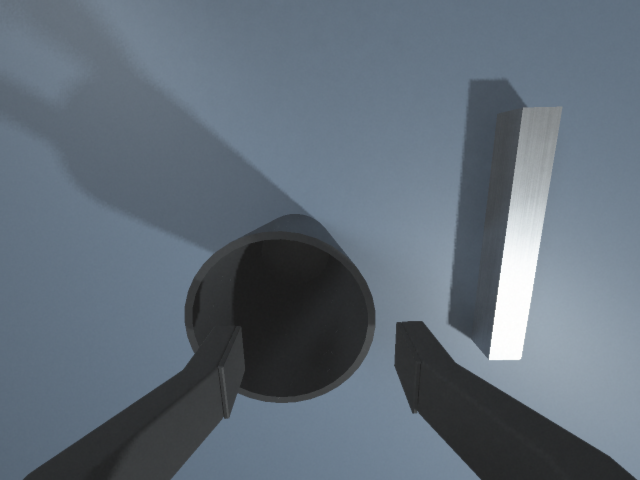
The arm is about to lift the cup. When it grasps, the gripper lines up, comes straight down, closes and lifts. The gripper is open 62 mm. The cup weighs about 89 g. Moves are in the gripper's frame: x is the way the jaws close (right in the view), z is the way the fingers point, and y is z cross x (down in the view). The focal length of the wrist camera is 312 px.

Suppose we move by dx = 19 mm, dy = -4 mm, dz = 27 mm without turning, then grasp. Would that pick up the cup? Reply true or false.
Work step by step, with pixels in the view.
Open fingertips: (292, 308) and (419, 305)
Their height above the table: 101 mm
Way in: clear.
The fingers overlap it by 12 mm from their tips.
Width at the pads: 6 mm
Once gripped, the pads press on it about 5° from head-on.
Weight: about 89 g
Center of mass: (290, 275), 40 mm horizontally from the middle of where it's gripped
The pads can hold that.
Answer: true

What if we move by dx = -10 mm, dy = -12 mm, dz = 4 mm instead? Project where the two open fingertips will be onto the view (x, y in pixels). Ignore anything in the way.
(217, 317) and (368, 313)

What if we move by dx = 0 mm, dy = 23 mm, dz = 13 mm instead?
(253, 375) and (385, 371)
